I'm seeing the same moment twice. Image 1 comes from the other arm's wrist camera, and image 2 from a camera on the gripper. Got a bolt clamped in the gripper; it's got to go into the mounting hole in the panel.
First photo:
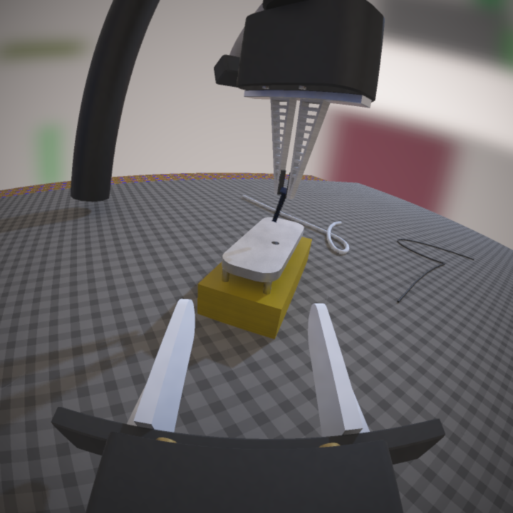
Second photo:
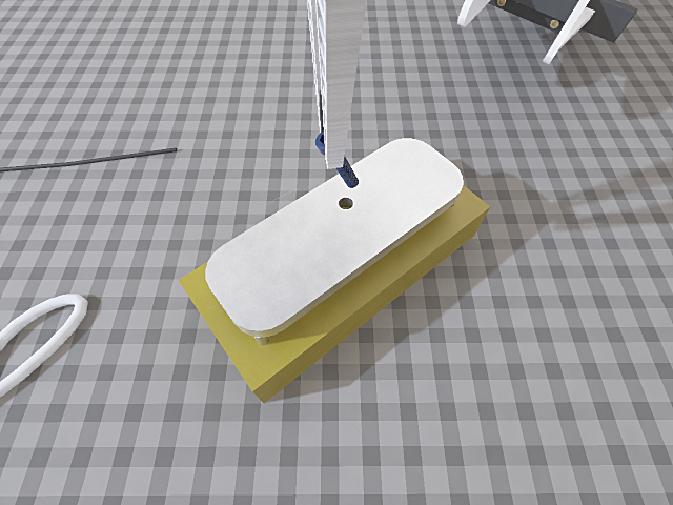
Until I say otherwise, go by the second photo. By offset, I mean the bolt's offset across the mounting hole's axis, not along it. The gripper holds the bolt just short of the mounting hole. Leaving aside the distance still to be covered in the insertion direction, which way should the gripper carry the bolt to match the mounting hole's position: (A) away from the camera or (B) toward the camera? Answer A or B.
A

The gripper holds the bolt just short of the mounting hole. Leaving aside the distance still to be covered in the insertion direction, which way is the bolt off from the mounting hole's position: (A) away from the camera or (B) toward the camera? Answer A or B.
B

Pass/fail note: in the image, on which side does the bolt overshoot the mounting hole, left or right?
Right

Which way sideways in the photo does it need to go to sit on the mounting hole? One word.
left

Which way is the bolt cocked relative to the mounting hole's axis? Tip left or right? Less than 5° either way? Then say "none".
right
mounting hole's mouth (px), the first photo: [275, 243]
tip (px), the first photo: [273, 221]
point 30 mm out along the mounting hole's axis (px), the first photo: [281, 206]
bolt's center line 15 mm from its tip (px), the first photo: [280, 203]
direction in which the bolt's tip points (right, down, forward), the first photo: [-0.35, 0.93, 0.12]
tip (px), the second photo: [352, 183]
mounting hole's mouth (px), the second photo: [345, 203]
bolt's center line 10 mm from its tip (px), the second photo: [344, 168]
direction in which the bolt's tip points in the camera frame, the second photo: [0.35, 0.37, 0.86]
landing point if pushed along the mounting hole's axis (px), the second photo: [351, 209]
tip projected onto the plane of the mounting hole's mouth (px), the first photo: [270, 241]
